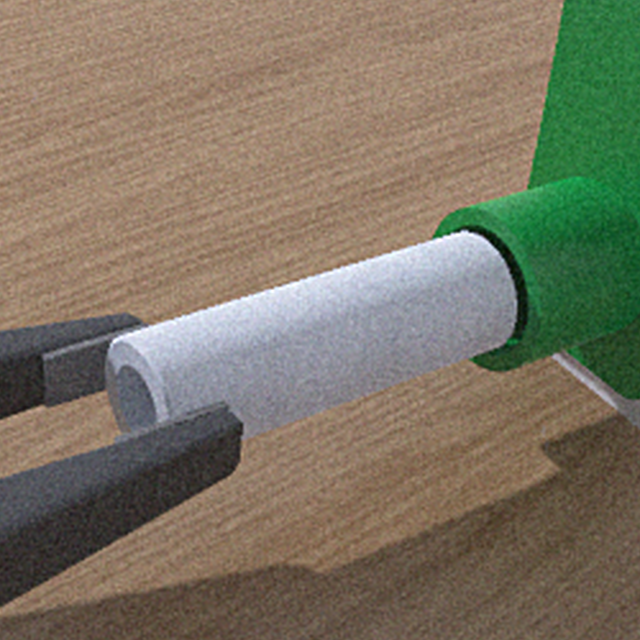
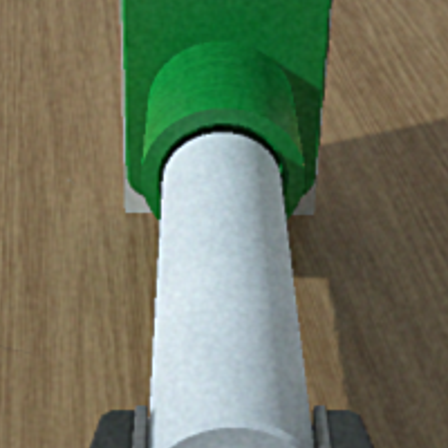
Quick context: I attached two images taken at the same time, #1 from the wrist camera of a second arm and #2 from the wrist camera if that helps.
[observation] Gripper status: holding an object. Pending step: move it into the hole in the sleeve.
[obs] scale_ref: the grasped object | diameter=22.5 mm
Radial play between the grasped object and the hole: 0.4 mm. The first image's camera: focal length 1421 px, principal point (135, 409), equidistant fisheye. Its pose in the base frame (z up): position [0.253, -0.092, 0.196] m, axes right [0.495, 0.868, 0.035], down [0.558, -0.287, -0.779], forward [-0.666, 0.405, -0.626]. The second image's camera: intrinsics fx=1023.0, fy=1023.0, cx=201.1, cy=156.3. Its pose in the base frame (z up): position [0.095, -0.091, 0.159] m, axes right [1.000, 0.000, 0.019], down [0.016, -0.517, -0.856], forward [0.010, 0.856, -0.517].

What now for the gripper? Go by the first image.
It's lined up and straight, so push it straight in.
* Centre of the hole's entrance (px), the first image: (482, 290)
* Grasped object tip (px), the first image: (475, 291)
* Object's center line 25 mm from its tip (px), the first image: (369, 326)
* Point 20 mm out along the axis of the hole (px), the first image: (399, 317)
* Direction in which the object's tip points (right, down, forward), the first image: [0.87, -0.29, 0.40]
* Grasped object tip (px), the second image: (221, 183)
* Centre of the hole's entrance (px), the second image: (223, 180)
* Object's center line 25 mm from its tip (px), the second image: (224, 264)
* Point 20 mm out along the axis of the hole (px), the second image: (225, 241)
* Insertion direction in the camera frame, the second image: [0.00, -0.52, 0.86]
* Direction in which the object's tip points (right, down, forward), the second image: [0.00, -0.52, 0.85]
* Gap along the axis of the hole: 1.6 mm
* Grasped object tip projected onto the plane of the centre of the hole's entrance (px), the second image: (221, 179)
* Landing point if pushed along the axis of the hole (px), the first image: (481, 289)
